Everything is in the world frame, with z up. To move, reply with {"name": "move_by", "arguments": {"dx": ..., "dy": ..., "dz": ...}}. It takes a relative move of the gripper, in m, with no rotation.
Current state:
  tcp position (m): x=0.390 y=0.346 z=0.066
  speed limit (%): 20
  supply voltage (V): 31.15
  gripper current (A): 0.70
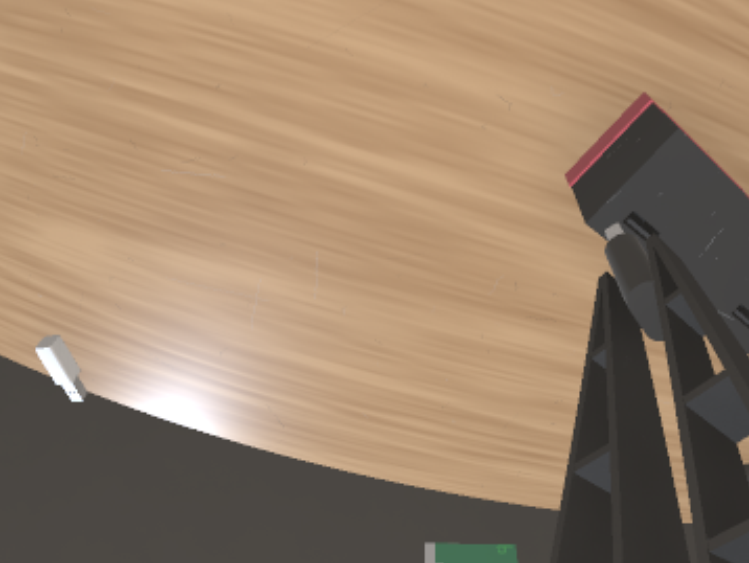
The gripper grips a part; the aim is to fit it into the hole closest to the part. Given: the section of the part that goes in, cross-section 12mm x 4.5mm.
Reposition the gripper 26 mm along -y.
{"name": "move_by", "arguments": {"dx": 0.000, "dy": -0.026, "dz": 0.000}}
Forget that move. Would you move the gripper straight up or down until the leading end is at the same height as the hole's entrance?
{"name": "move_by", "arguments": {"dx": 0.000, "dy": 0.000, "dz": -0.009}}
